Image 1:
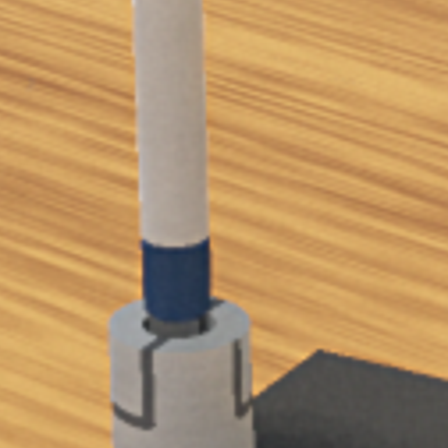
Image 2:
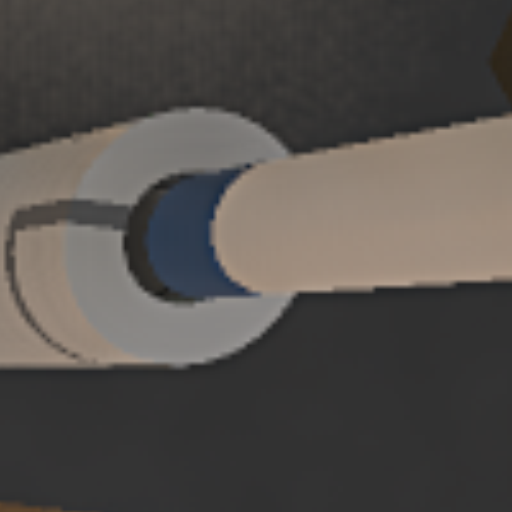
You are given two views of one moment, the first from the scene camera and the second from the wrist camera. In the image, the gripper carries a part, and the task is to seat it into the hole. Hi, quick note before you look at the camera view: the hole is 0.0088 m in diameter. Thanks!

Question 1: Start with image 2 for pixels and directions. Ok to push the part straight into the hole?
Yes. It's lined up and straight, so push it straight in.
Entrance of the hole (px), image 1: (179, 323)
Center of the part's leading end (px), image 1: (178, 312)
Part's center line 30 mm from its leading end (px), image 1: (170, 78)
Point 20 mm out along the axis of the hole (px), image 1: (173, 168)
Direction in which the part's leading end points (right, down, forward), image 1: [0.05, 0.93, 0.36]
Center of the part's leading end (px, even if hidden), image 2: (200, 236)
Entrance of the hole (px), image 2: (187, 238)
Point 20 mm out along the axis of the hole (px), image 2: (344, 218)
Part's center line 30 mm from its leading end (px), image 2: (463, 203)
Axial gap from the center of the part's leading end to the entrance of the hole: 1.5 mm
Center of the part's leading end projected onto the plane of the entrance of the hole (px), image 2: (190, 238)
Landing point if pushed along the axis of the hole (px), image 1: (178, 323)
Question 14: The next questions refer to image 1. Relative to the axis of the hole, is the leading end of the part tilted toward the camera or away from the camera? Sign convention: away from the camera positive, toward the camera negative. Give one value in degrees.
0
